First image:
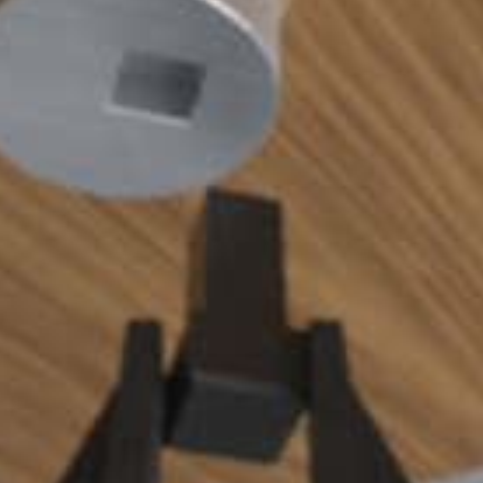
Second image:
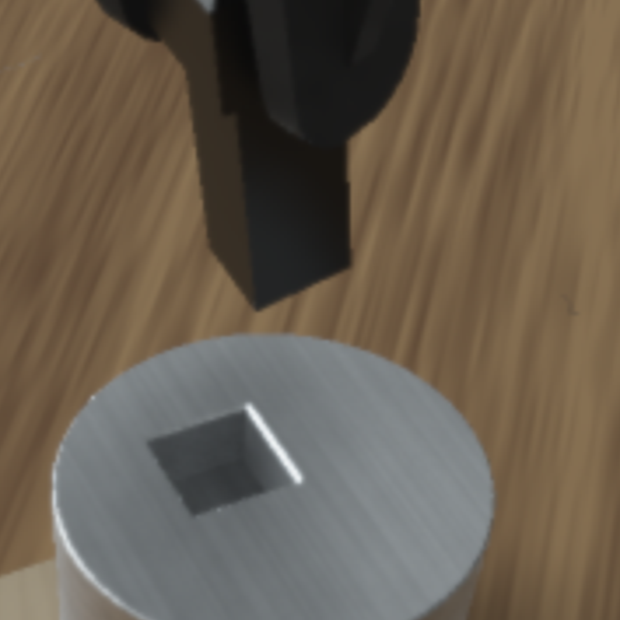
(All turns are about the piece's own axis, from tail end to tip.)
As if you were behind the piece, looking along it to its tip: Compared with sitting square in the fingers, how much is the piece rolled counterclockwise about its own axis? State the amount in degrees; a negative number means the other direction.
-15.9

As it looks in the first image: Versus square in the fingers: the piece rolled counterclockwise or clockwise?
Clockwise

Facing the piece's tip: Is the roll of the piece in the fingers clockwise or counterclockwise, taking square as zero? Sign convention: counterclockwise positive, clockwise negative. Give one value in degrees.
15.9
